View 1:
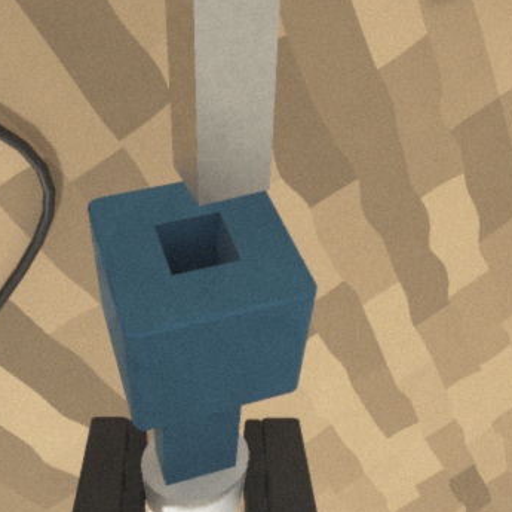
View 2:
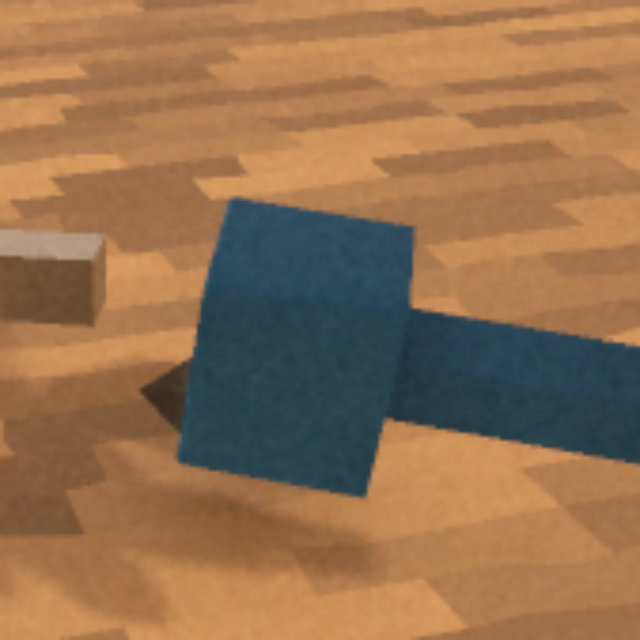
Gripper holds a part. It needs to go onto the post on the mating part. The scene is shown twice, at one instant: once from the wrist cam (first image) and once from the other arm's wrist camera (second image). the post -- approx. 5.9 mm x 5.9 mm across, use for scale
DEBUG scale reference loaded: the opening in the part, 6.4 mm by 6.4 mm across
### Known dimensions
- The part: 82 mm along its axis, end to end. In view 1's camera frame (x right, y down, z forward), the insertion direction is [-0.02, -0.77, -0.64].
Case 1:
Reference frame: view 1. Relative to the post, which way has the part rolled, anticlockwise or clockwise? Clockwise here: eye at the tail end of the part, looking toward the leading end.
anticlockwise
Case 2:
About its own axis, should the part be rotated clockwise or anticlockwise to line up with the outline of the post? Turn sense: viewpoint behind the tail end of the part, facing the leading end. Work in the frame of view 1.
clockwise
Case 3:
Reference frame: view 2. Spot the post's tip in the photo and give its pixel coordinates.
(99, 280)
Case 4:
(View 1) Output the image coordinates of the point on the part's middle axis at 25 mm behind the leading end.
(195, 391)
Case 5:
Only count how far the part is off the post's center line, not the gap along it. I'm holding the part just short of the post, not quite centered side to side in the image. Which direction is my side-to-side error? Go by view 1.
Leftward.
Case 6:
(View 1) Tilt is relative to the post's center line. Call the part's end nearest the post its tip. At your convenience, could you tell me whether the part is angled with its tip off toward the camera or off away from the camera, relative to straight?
Toward
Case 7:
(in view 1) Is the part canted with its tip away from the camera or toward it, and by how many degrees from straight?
Tip toward the camera, 7°
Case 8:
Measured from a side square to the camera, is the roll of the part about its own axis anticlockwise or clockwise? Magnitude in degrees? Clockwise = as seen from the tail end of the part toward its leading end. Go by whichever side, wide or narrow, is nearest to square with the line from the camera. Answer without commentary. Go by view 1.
17° clockwise
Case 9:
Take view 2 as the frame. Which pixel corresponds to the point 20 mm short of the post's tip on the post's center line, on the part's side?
(343, 294)
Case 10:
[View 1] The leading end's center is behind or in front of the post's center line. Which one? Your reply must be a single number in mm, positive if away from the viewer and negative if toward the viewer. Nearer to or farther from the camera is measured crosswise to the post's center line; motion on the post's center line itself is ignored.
2.8
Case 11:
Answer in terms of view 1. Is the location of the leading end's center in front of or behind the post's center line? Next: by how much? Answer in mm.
2.8 mm behind
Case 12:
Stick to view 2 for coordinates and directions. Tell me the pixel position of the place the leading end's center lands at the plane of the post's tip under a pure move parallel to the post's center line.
(97, 321)
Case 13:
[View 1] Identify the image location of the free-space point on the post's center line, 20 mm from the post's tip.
(220, 349)
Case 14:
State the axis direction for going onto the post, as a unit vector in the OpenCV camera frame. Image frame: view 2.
[-0.97, -0.08, 0.25]
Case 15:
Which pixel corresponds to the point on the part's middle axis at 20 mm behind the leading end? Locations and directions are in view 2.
(448, 371)
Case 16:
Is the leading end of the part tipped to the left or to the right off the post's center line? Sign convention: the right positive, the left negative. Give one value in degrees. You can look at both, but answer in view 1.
2
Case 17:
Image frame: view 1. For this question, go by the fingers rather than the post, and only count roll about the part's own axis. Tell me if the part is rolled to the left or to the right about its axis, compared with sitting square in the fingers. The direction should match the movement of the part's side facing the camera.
right
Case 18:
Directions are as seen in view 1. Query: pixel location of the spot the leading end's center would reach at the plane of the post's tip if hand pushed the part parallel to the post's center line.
(194, 158)
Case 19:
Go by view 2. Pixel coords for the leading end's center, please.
(202, 328)
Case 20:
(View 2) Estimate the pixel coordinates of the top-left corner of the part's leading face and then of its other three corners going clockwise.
(230, 191), (202, 366), (174, 469), (204, 282)
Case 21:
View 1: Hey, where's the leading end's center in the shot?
(196, 242)
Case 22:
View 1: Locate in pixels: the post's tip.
(220, 177)
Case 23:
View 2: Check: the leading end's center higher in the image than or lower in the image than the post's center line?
lower
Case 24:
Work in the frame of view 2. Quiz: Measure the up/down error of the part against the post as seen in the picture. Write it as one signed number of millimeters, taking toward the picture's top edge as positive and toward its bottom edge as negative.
-3.5 mm
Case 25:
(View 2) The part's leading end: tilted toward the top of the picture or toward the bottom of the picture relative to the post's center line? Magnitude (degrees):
6° up
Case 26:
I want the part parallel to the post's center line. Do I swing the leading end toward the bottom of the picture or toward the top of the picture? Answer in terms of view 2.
down
